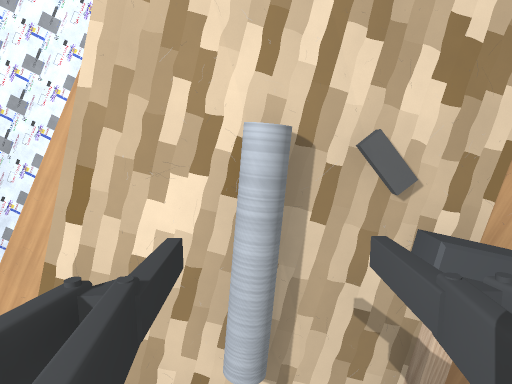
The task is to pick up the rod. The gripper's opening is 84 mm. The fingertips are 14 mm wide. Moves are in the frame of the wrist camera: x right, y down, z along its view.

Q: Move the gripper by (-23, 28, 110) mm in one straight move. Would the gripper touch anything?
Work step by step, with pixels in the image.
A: Path of the gripper's tip: (276, 252) to (237, 263)
Height above the table: 146 mm to 42 mm
Nothing is in the way.
Answer: No

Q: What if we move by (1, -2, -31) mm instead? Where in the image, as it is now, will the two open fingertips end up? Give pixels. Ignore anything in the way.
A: (166, 264) and (401, 262)

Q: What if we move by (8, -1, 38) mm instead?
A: (211, 239) and (360, 238)

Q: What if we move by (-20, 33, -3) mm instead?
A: (135, 330) and (326, 328)

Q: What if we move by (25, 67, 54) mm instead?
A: (243, 346) and (380, 344)

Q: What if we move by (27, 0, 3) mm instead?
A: (243, 252) and (427, 250)
